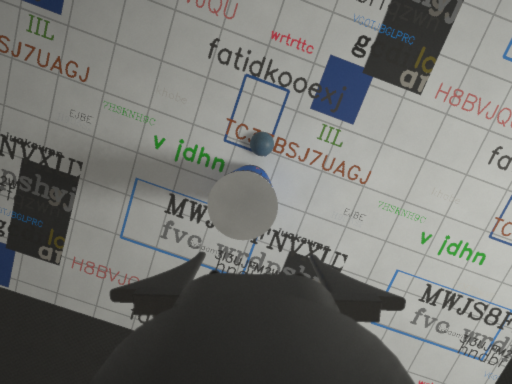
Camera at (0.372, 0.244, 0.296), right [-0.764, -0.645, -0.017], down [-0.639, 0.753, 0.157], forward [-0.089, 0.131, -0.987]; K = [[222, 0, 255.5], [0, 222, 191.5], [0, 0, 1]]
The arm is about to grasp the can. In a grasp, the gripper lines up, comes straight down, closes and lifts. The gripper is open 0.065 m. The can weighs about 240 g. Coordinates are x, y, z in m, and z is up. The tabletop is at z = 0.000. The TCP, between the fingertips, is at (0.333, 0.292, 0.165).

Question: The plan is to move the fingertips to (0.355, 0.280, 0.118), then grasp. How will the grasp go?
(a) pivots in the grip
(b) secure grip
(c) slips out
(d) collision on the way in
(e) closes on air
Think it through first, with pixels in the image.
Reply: Open fingertips: (206, 202) and (285, 204)
Their height above the table: 0.118 m
Way in: clear.
The fingers overlap it by 0.016 m from their tips.
Width at the pads: 0.052 m
Once gripped, the pads press on it head-on.
Weight: about 240 g
Center of mass: (247, 192), 0.001 m horizontally from the middle of where it's gripped
The pads can hold that.
Answer: b

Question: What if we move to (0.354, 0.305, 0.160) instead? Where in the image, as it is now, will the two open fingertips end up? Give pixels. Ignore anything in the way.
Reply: (170, 245) and (270, 248)

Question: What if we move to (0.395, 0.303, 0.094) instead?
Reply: (164, 188) and (234, 190)

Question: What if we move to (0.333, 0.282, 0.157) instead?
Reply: (218, 237) and (317, 240)

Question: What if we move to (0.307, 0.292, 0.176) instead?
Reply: (235, 289) and (346, 293)
